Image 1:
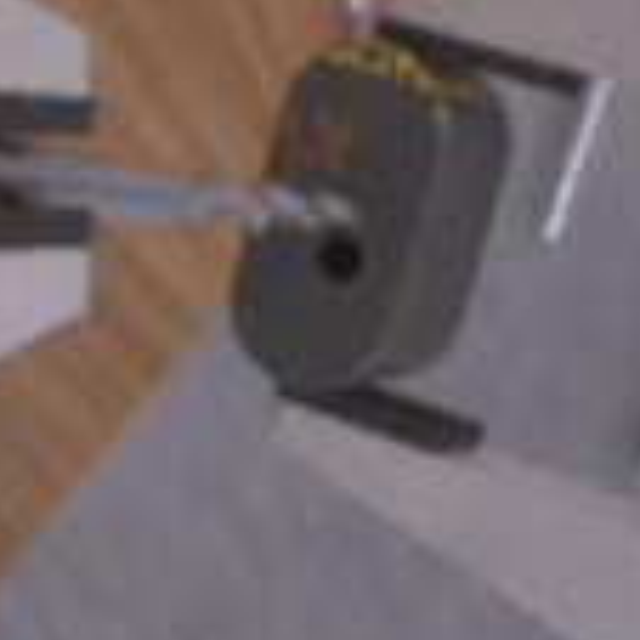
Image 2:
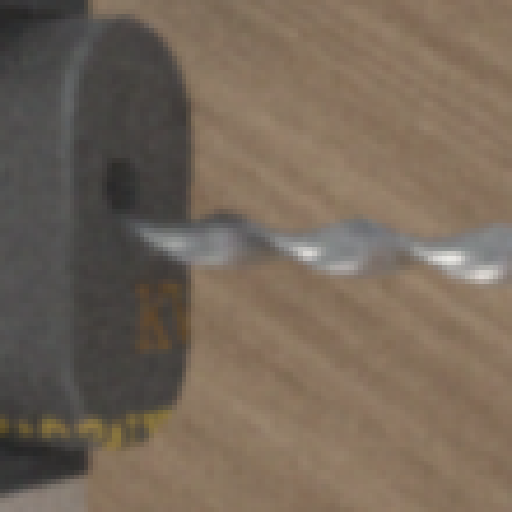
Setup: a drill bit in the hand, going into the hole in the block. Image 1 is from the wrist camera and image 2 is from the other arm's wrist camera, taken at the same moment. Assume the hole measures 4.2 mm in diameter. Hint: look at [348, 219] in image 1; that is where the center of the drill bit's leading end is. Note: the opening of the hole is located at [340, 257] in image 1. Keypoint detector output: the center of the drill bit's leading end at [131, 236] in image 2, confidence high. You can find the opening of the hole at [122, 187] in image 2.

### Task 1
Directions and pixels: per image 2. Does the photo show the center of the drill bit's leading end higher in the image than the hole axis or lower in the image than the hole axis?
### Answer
lower
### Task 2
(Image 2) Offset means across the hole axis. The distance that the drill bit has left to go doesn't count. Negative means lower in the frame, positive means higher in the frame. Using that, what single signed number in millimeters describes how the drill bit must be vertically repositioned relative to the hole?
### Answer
+3 mm
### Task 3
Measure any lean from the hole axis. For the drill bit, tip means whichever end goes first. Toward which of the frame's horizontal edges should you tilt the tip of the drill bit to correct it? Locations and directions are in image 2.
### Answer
Toward the bottom edge
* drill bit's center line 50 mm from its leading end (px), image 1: [48, 178]
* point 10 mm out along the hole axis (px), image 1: [290, 258]
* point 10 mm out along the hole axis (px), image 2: [252, 185]
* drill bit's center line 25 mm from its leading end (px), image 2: [467, 253]
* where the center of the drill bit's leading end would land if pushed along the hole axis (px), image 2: [122, 236]
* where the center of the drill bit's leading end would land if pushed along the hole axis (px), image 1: [351, 219]
